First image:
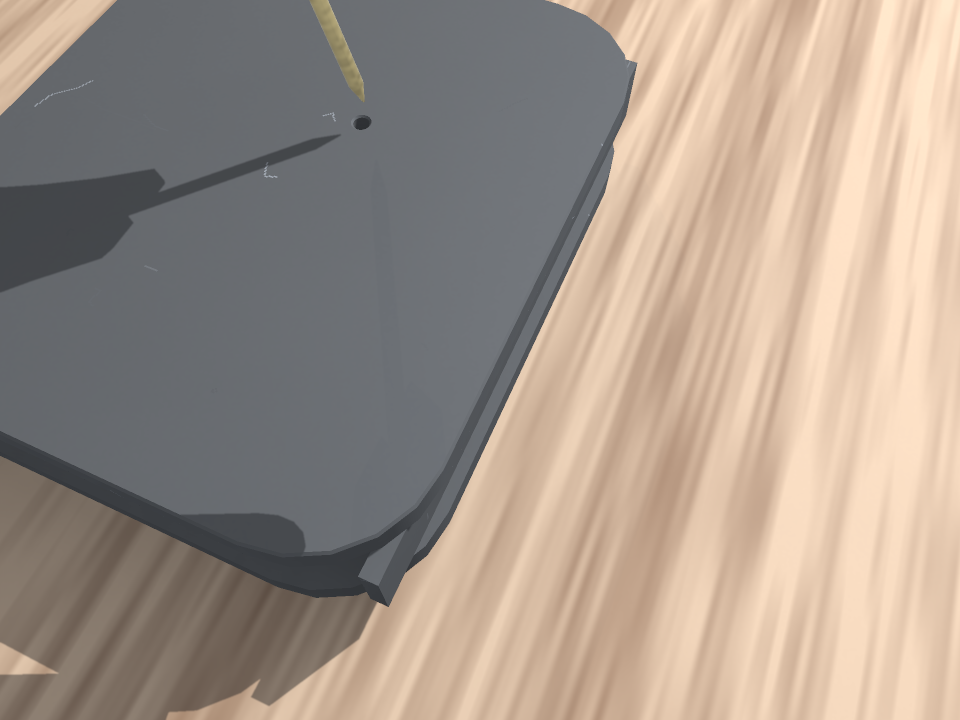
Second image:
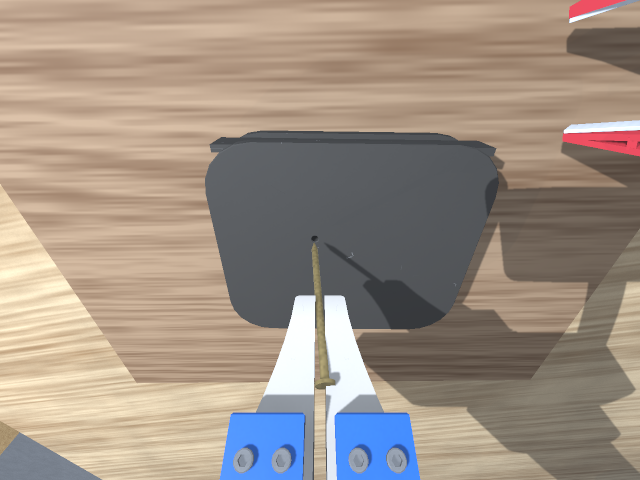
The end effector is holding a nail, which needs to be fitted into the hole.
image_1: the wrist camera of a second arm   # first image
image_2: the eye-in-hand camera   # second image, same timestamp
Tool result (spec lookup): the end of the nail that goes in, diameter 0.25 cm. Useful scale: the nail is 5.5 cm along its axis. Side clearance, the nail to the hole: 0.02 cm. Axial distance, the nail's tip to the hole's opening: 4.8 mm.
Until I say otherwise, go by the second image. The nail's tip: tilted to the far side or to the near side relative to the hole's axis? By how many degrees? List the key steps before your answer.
Tip at [314, 243]
50 mm back along its center line: [323, 367]
If it were straight, that would be at [310, 348]
The difference has a component of 22.8 px to the far side
At about 2.27 px/mm, that's 22.8 / 2.27 = 10.0 mm
Its rear end leans asin(10.0 / 50) = 12° that way, so its tip points to the near side
=> near side, 12°
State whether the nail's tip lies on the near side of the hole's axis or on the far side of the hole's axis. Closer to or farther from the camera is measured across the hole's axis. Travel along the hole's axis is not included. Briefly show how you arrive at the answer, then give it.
The second image: tip at [314, 243], hole at [315, 239]
The first image: tip at [363, 101], hole at [361, 122]
Let g be the gap along the axis, d the offset away from the second image's camera, and s the offset to the right in the second image
s ≈ -0.3 mm
In the second image it looks 1.7 mm out along the axis: 0.53 g + 0.85 d = 1.7
In the first image it looks 1.0 mm across the axis (right is positive): -0.8 d - 0.6 s = 1.0
Solving: g = 4.9 mm, d = -1.0 mm
=> near side
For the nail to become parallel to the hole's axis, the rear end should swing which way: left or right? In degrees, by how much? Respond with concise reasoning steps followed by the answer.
Tip at [314, 243]
50 mm back along its center line: [323, 367]
If it were straight, that would be at [310, 348]
The difference has a component of 14.5 px right
At about 3.73 px/mm, that's 14.5 / 3.73 = 3.9 mm
Its rear end leans asin(3.9 / 50) = 4° that way, so its tip points left
=> left, 4°
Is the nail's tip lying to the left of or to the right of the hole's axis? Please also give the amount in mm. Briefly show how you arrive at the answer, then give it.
Tip at [314, 243], hole at [315, 239]
Gap along the axis ≈ 4.8 mm
Pushed straight in, it lands at [314, 237]
Its miss has a component of 0.7 px left
Scale that way ≈ 2.3 px/mm
Offset = 0.7 / 2.3 = 0.3 mm
=> left, 0.3 mm
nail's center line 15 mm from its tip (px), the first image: [330, 25]
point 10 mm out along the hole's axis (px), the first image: [353, 76]
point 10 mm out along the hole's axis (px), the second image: [314, 252]
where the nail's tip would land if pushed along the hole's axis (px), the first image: [367, 122]
